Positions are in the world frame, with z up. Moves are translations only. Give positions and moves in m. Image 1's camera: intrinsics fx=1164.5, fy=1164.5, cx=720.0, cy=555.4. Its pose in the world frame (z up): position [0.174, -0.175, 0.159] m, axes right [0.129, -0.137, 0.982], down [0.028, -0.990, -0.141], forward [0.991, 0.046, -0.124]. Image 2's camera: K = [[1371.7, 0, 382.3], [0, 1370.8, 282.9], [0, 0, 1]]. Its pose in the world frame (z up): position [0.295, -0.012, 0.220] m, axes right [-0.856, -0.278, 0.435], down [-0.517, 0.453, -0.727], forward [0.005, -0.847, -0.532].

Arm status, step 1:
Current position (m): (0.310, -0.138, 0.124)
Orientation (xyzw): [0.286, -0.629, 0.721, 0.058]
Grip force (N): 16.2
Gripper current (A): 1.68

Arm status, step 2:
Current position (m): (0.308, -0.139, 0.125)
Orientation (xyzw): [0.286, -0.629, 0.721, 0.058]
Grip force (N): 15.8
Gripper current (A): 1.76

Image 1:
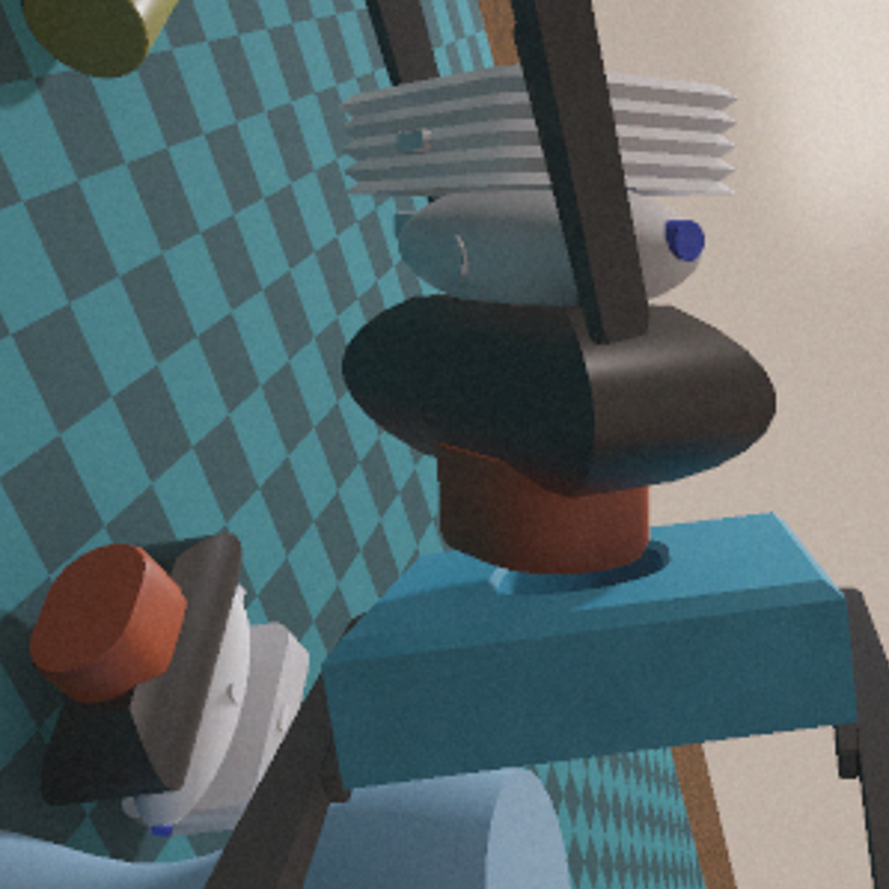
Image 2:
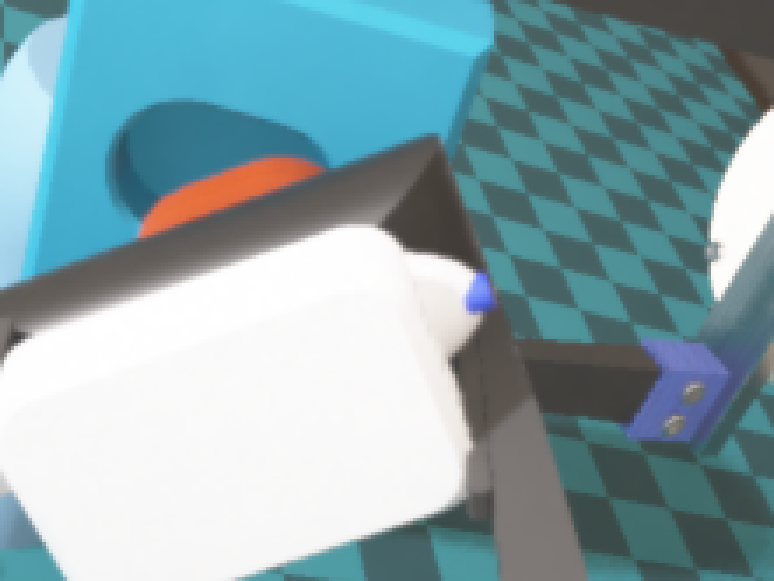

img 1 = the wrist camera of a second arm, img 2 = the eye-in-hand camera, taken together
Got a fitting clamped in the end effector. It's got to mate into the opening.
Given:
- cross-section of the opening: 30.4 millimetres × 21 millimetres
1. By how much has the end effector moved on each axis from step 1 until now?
(-0.002, -0.001, 0.001)
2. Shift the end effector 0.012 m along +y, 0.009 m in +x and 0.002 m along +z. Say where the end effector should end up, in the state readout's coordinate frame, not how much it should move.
(0.317, -0.127, 0.127)
